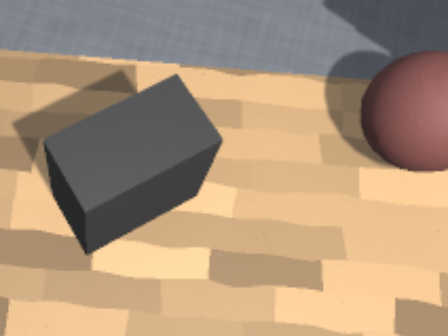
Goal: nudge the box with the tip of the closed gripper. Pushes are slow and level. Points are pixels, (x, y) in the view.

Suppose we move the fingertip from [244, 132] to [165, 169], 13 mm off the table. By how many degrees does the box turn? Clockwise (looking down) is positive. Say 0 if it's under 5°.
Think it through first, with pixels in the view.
In the view, it goes mostly left.
The center of mass is at [128, 170]. Projected to the push's height, it's at [125, 188].
The push's line passes through the center of mass.
Pushing left, through the center of mass, slides it with almost no turn.
Answer: 0
